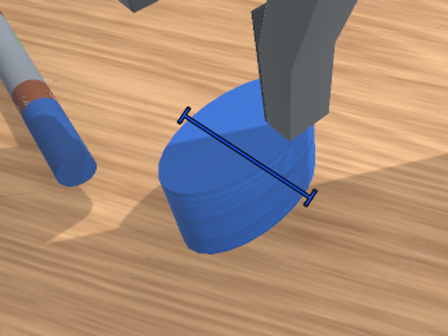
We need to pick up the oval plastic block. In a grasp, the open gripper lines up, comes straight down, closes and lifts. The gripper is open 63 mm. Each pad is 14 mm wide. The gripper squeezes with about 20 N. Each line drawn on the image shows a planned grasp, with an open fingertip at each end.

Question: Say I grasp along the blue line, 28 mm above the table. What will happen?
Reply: It's held firmly, and lifts cleanly.
